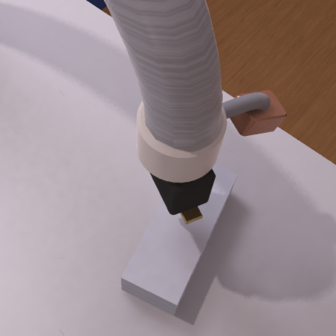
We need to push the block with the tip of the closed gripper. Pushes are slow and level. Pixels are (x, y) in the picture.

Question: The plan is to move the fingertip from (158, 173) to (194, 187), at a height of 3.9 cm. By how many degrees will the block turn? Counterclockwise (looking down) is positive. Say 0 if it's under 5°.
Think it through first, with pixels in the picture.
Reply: In the picture, it goes mostly right.
The center of mass is at (180, 231). Projected to the push's height, it's at (181, 225).
The push's line passes above the center of mass.
Pushing right, above the center of mass, turns it clockwise.
Answer: -18
